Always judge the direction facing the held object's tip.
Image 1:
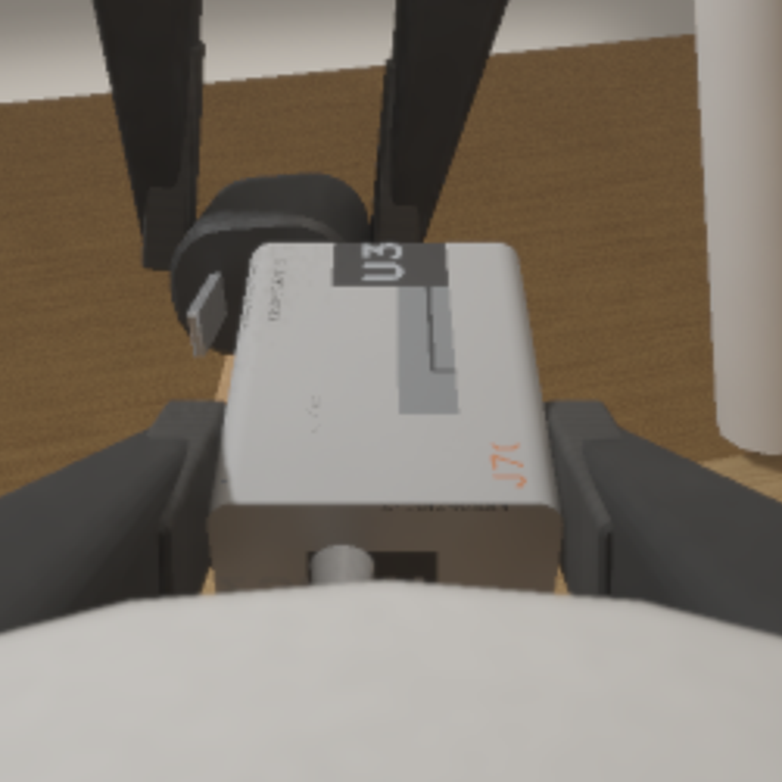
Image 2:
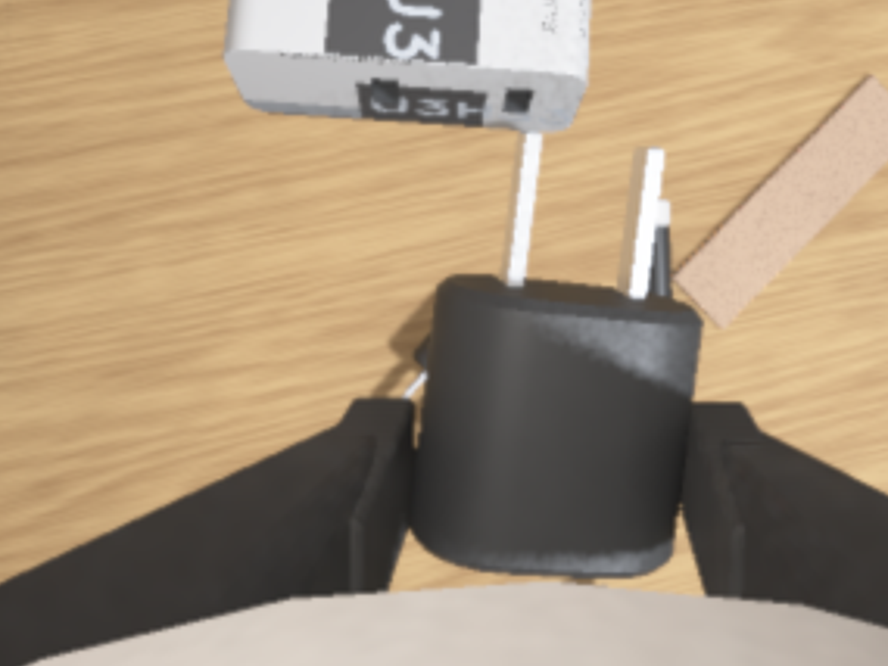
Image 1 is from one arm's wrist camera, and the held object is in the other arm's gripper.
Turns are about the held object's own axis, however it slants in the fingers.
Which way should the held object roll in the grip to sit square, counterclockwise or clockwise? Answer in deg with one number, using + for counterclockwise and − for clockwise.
-10.6
